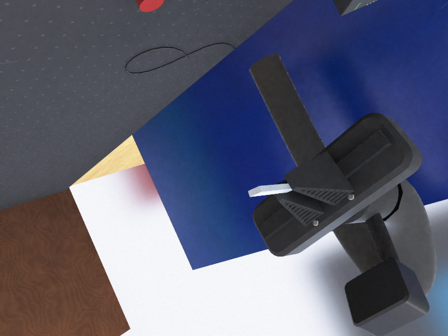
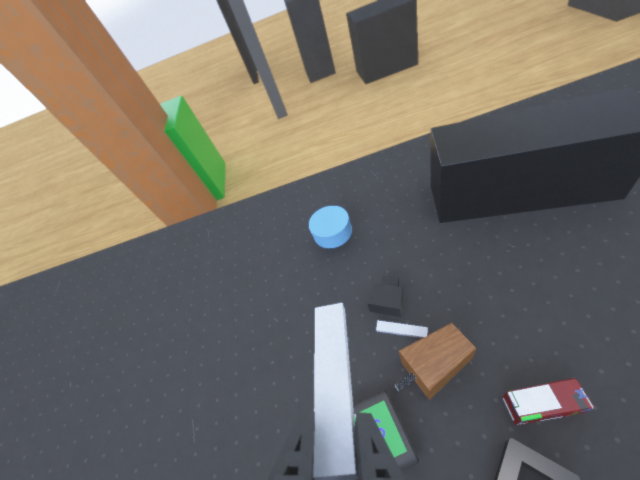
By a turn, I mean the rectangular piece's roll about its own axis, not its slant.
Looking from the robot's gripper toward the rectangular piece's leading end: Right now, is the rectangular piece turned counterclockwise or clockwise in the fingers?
counterclockwise

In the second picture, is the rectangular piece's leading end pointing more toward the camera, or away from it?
away
